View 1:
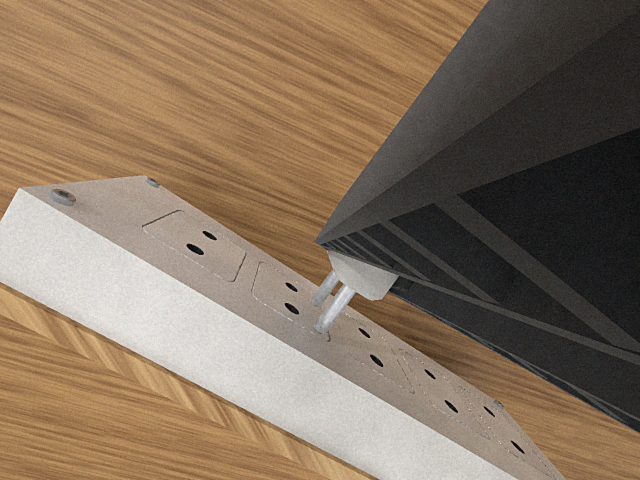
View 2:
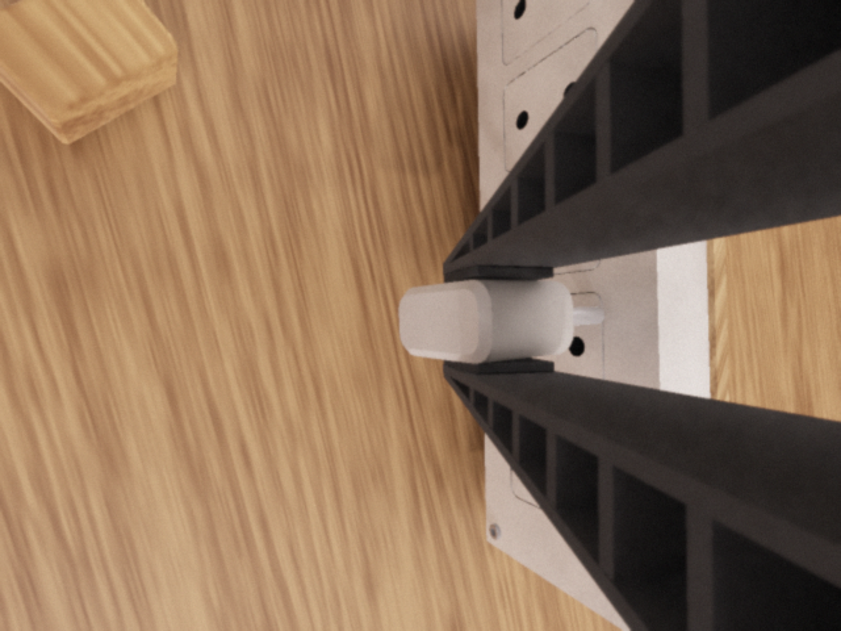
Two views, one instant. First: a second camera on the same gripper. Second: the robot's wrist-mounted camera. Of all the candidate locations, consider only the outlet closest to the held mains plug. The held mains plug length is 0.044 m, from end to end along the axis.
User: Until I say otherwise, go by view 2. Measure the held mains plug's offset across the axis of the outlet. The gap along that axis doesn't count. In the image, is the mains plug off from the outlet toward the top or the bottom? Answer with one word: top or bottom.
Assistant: top
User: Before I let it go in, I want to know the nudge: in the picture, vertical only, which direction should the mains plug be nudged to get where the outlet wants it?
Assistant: Down
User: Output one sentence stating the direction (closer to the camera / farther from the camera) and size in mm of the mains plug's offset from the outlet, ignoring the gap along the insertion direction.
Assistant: The mains plug is 9.0 mm closer to the camera.
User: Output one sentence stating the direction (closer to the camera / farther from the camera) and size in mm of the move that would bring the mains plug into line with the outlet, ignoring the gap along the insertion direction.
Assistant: Move it 9.0 mm farther from the camera.
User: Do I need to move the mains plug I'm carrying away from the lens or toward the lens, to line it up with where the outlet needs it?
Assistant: I need to move it away from the lens.
